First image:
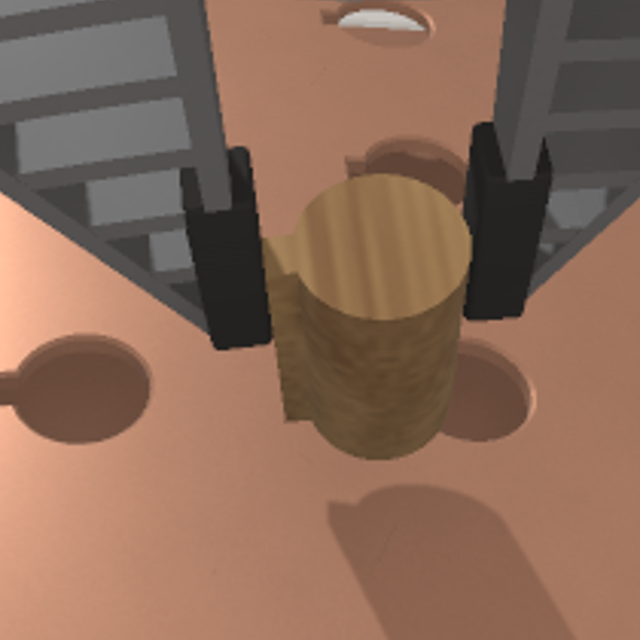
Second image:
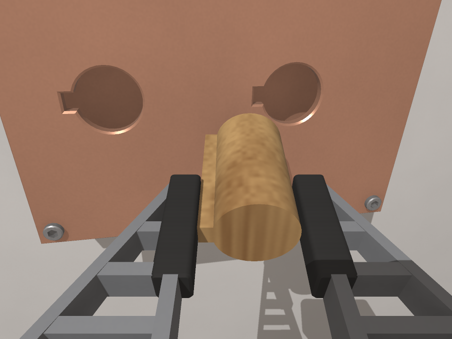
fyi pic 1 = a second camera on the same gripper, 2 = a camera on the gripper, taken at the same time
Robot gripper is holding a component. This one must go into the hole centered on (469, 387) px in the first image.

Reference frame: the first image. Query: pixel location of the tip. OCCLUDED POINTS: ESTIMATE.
(378, 395)
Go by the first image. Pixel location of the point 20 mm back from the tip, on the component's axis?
(380, 315)
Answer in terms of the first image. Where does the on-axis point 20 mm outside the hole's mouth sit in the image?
(500, 290)
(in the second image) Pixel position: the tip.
(248, 141)
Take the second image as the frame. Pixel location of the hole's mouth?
(292, 95)
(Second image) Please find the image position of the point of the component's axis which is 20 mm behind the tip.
(252, 188)
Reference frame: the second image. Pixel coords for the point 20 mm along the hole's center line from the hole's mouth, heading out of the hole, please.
(319, 116)
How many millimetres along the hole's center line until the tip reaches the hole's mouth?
10.3 mm
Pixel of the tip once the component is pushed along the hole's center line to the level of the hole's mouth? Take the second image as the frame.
(241, 128)
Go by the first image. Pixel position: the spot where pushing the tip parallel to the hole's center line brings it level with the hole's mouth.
(367, 442)
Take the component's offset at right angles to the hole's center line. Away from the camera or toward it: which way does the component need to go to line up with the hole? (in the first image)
away
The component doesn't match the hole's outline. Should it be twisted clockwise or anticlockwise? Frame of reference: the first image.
clockwise
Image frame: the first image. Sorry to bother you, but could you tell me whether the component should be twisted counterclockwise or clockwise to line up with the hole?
Clockwise
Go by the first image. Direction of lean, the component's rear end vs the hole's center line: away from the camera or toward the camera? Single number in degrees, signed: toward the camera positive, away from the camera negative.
14
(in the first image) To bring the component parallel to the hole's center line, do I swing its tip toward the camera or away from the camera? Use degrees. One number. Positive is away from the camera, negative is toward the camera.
-14
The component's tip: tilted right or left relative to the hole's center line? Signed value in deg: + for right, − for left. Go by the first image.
5
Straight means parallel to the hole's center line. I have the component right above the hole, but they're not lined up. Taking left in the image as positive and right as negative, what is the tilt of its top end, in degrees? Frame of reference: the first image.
5°
